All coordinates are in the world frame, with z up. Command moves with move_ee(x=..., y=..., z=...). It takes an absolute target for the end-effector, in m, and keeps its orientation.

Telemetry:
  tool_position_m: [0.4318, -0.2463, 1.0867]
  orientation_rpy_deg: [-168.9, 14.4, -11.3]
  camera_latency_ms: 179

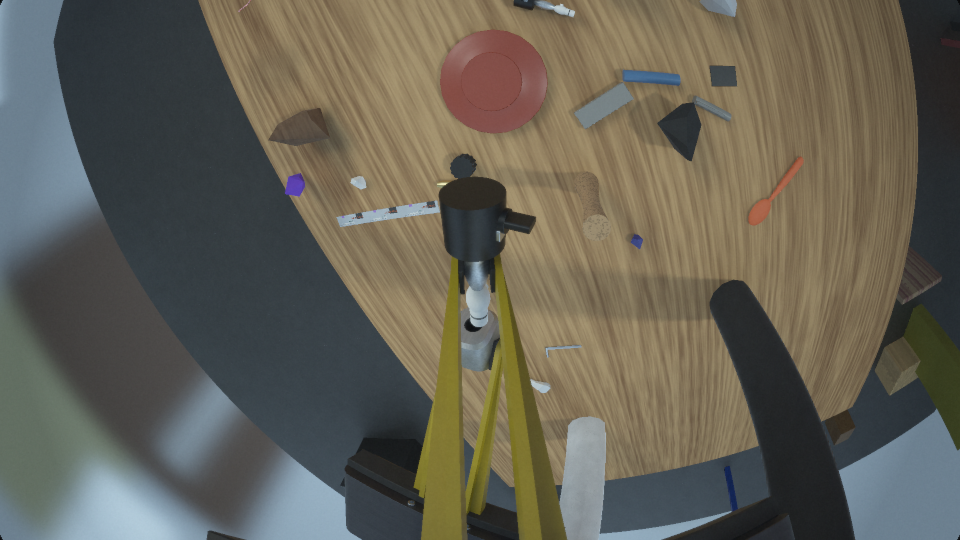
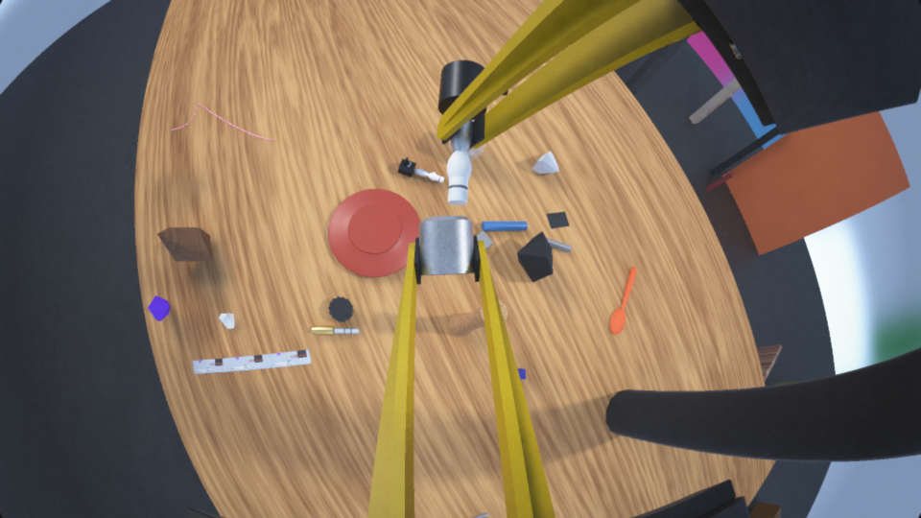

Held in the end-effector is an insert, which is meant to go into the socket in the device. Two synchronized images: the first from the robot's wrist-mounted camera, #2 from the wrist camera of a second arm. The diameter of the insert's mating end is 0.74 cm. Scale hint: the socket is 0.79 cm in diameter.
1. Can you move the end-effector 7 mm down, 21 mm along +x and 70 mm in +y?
move_ee(x=0.4528, y=-0.1763, z=1.0797)
